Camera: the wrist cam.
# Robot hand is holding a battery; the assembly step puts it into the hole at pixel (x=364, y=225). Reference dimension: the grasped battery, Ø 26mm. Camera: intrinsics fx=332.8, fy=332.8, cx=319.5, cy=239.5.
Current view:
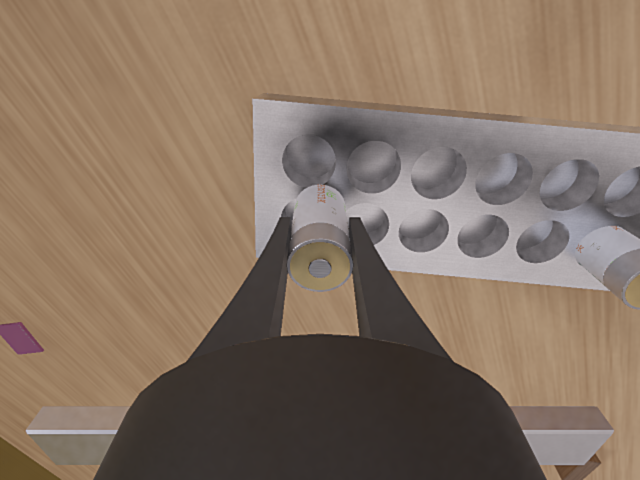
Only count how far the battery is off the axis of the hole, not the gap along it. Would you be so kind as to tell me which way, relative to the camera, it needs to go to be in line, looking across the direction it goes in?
Away from the camera

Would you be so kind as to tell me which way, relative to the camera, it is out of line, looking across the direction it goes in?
Toward the camera

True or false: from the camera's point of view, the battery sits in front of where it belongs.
True

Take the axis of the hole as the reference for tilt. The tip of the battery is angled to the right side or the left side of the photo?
It is angled to the left side.

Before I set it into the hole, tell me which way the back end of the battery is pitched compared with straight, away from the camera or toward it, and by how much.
Away from the camera by 4°

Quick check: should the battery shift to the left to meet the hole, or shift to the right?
It should shift to the right.

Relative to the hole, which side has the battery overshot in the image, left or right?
Left

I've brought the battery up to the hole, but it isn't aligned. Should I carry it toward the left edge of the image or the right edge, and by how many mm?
The right edge, 23.0 mm
